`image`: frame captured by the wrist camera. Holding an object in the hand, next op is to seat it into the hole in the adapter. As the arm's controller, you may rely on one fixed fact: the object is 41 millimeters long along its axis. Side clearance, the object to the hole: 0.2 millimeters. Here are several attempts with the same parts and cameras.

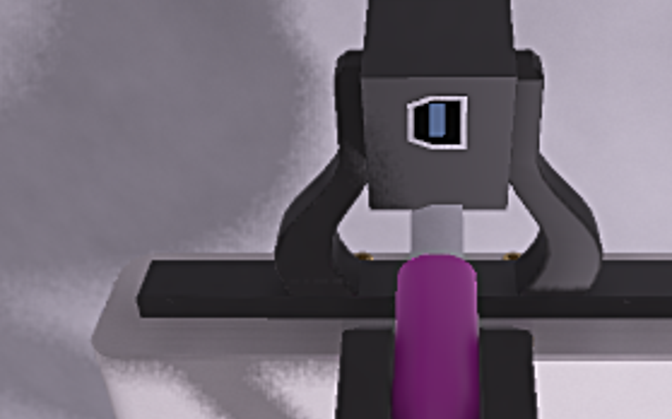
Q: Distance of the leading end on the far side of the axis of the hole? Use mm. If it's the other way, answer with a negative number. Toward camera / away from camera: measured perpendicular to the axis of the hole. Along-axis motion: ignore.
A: 0.0

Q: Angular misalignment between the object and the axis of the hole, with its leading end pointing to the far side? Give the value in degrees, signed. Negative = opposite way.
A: 0

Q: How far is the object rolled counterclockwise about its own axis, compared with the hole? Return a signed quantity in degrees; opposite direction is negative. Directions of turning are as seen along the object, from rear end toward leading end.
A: 0

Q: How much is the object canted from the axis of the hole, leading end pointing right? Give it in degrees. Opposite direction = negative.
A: 0
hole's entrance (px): x=437, y=122

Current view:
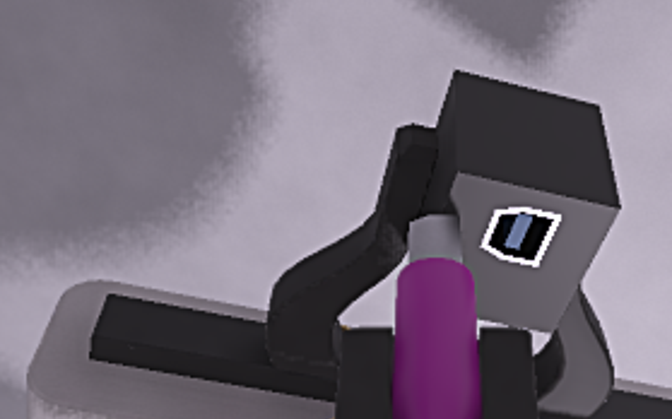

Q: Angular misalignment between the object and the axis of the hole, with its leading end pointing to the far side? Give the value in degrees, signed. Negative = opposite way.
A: 3

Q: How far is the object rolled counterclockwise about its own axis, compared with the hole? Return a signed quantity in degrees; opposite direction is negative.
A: 16

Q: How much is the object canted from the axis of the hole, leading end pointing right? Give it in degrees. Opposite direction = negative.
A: -1
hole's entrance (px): x=518, y=235

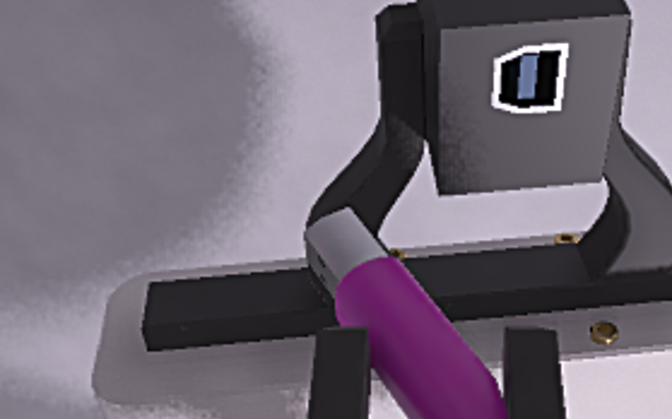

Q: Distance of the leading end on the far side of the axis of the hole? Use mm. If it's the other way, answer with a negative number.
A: 14.5

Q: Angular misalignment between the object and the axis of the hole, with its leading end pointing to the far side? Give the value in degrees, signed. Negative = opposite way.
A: -6

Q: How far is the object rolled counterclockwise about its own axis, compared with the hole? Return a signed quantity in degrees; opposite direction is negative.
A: 0

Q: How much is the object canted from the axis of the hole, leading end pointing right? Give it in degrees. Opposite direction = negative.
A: -23
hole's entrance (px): x=528, y=80
